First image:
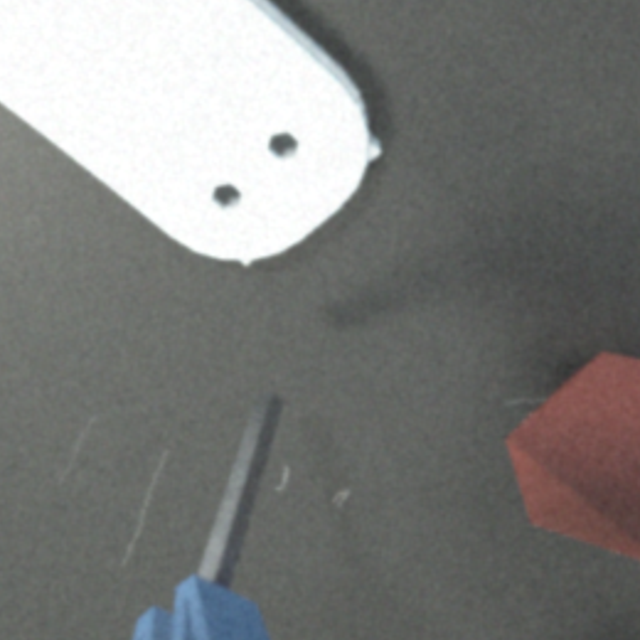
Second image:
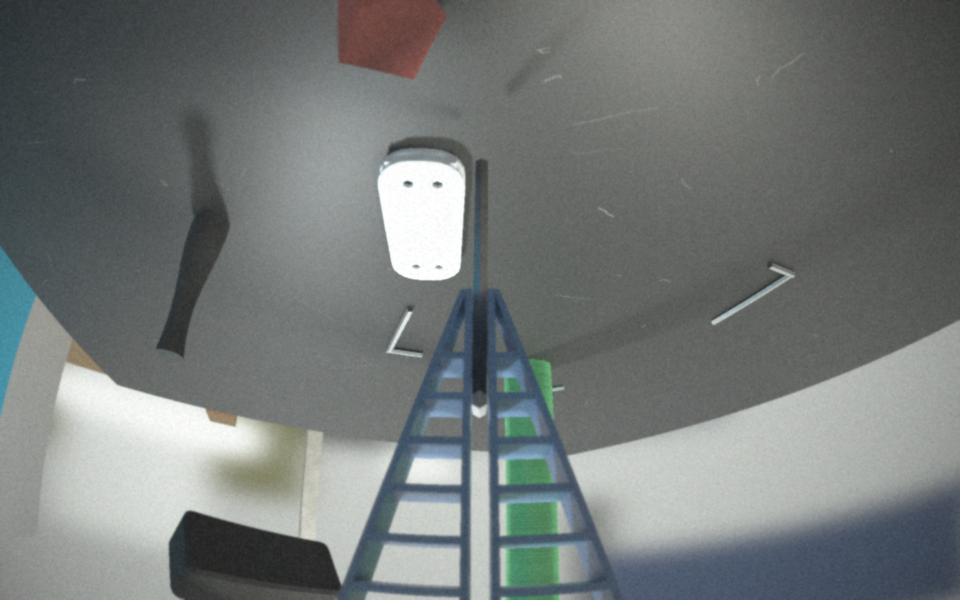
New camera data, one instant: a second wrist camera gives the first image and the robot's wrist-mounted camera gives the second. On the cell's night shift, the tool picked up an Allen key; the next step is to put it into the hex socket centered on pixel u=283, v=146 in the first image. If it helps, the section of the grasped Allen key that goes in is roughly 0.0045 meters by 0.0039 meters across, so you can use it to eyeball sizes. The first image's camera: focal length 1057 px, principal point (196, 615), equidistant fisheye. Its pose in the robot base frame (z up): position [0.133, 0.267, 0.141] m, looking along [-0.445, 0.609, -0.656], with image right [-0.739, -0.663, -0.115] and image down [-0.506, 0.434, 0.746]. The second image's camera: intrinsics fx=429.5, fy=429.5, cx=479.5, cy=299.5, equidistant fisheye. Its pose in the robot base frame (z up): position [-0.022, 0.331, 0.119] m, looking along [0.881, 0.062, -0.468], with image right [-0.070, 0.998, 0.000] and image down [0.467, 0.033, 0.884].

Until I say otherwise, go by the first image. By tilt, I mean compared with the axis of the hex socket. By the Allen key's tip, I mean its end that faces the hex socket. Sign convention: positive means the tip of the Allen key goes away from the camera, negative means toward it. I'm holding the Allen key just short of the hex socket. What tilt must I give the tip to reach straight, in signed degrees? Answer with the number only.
-5
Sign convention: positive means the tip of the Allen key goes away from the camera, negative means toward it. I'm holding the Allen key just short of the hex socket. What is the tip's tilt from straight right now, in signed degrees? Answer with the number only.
5
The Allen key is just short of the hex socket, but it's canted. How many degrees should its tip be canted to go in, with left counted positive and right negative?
+6°
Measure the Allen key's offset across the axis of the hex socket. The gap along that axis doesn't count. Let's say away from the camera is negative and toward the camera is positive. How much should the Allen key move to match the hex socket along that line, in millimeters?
+35 mm
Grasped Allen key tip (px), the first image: (269, 402)
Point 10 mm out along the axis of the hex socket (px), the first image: (279, 176)
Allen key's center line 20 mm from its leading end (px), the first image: (245, 482)
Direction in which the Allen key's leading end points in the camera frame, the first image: [0.21, -0.67, 0.71]
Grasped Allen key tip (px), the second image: (481, 162)
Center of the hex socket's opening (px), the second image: (408, 184)
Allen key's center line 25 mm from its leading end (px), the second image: (480, 229)
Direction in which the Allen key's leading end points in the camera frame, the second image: [0.01, -0.94, 0.35]
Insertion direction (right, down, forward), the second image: [0.00, -0.88, 0.47]
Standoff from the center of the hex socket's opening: 11 mm
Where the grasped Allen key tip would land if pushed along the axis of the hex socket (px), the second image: (481, 139)
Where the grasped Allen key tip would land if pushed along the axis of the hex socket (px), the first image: (274, 358)
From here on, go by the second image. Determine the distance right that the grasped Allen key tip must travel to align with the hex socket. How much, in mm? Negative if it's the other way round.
-25
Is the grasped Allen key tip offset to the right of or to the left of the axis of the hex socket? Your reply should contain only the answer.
Right
